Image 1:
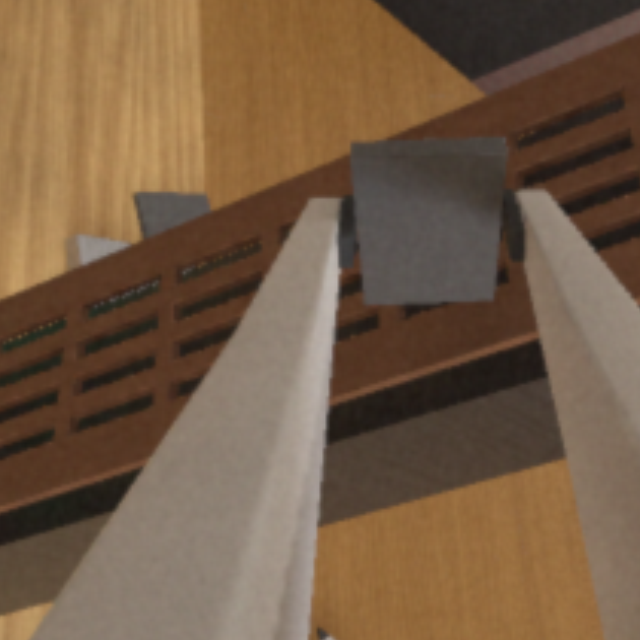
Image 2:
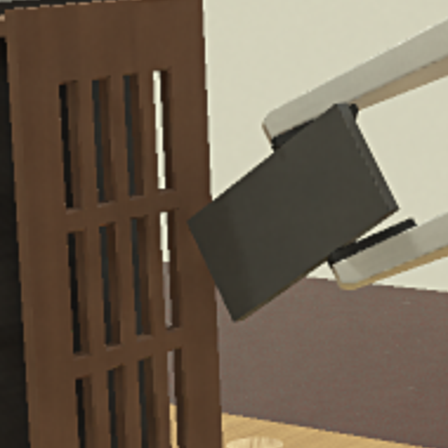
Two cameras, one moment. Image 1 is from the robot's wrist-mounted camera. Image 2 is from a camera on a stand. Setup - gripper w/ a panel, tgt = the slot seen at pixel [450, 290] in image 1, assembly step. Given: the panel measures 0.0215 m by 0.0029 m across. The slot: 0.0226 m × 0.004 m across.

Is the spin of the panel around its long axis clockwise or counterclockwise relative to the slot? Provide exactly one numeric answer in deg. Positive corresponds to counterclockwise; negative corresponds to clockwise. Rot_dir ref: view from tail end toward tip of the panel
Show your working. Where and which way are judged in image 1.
Across its tip, its midline runs from [365, 298] to [492, 292]
Matched to the slot, that would run from [365, 300] to [492, 290]
So it's rolled about 2° clockwise
Final answer: -2
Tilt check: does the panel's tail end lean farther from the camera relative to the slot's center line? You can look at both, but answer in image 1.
no
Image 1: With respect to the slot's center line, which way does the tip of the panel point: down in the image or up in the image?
down
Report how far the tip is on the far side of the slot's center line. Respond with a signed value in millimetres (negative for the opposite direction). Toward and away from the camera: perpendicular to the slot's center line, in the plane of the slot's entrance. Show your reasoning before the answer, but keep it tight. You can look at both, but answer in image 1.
Image 1: tip at [429, 295], slot at [450, 290]
Image 2: tip at [214, 270], slot at [172, 270]
Let g be the gap along the axis, d the offset away from image 1's camera, and s the offset downward in image 1
s ≈ 2.6 mm
In image 1 it looks 2.6 mm out along the axis: 0.61 g + 0.79 d - 0.01 s = 2.6
In image 2 it looks 7.9 mm out along the axis: 0.74 g - 0.32 d + 0.59 s = 7.9
Solving: g = 7.5 mm, d = -2.5 mm
Final answer: -2.5
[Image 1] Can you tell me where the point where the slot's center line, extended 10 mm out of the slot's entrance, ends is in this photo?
[419, 271]
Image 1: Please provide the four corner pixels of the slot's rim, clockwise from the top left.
[395, 299], [505, 260], [507, 281], [397, 320]
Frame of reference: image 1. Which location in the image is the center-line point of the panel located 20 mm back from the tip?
[429, 236]
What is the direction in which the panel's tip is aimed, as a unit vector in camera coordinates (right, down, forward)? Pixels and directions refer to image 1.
[-0.03, 0.60, 0.80]
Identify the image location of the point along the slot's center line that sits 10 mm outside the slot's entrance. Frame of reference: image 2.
[211, 275]
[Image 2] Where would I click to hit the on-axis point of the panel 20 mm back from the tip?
[279, 222]
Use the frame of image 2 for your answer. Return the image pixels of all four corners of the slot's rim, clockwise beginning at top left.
[162, 213], [176, 210], [181, 327], [167, 331]
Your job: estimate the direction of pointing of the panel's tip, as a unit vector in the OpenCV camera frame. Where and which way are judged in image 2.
[-0.60, 0.48, 0.64]
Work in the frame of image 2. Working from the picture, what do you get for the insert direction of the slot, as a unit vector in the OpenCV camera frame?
[-0.76, -0.05, 0.65]
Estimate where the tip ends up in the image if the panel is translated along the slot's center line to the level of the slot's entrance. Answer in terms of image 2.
[184, 267]
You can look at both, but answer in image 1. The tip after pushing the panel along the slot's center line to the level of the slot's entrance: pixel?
[452, 309]
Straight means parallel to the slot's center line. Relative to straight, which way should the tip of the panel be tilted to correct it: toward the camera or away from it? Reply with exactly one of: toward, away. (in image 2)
toward
